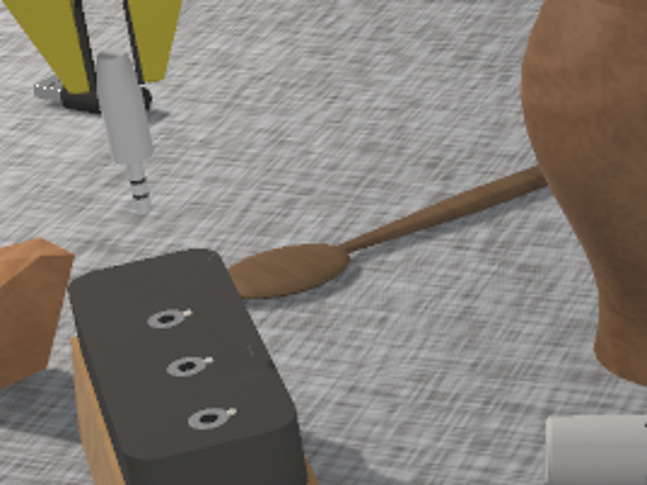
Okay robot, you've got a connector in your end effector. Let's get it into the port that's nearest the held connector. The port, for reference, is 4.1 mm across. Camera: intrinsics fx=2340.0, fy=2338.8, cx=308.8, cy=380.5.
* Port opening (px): [166, 319]
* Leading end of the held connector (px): [144, 213]
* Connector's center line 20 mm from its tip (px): [127, 129]
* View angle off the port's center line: 65°
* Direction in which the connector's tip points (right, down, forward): [0.15, 0.85, 0.50]
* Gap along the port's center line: 27 mm
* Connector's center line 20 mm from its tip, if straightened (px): [127, 127]
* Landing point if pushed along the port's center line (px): [166, 325]

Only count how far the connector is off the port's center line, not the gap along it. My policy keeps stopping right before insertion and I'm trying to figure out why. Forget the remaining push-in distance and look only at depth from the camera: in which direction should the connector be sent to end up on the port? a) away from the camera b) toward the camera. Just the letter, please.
a

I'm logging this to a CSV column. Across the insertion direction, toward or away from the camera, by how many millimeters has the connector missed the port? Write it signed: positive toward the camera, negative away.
3

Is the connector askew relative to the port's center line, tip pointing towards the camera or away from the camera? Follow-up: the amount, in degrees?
3° away
